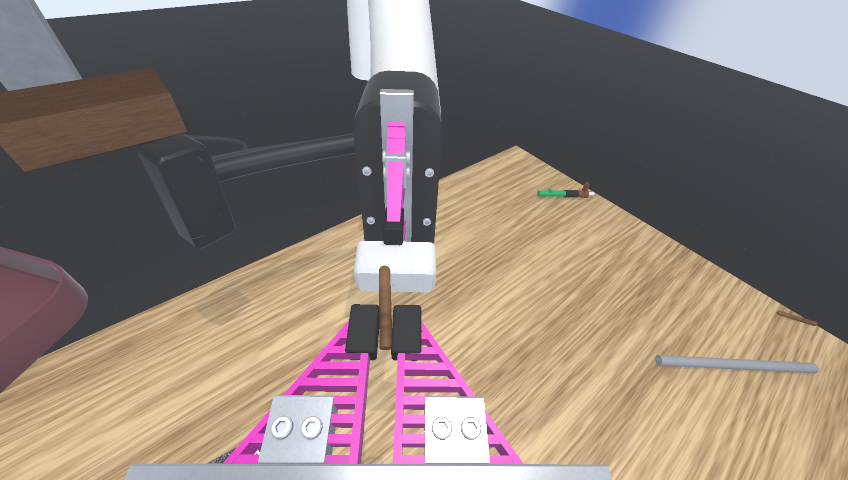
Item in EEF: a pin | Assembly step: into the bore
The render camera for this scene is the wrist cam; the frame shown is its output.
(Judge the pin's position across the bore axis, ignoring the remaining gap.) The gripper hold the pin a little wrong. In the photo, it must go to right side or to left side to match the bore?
Right side

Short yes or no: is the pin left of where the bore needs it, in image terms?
Yes

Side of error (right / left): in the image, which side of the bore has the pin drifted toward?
Left

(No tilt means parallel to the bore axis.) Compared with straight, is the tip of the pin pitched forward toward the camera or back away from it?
The tip is pitched forward toward the camera.

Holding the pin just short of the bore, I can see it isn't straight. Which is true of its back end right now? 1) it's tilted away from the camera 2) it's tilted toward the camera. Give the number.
1

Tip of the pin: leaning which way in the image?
Left

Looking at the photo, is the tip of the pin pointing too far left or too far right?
It's pointing too far left.

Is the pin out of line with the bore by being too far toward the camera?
Yes

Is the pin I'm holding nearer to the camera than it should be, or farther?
It's nearer than it should be.
